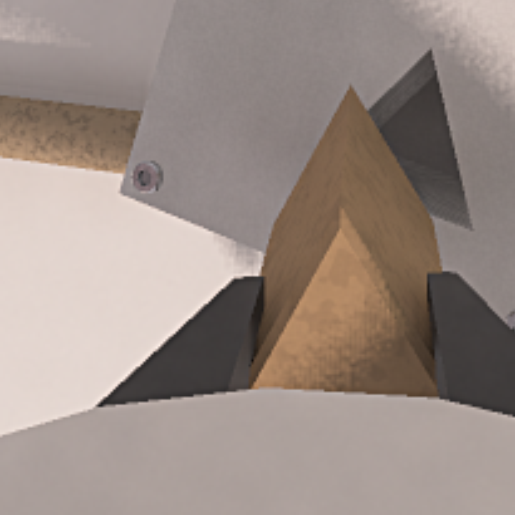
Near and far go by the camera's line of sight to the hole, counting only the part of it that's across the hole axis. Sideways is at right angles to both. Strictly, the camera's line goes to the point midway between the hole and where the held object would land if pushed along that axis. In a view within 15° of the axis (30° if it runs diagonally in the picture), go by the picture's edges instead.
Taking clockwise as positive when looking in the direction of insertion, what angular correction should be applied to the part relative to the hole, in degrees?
17°

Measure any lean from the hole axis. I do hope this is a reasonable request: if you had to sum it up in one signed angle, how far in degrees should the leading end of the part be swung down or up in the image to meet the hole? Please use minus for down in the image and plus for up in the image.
-14°

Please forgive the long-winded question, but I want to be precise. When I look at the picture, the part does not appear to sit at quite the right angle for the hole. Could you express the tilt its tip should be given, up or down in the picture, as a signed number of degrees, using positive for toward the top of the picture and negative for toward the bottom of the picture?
-14°

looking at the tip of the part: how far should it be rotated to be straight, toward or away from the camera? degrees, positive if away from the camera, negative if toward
-12°

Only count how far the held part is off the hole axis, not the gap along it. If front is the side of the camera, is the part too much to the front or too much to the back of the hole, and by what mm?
Too much to the back, 9.1 mm.

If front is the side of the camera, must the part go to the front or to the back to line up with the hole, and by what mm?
To the front, 9.1 mm.

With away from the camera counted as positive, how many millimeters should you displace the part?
-9.1 mm
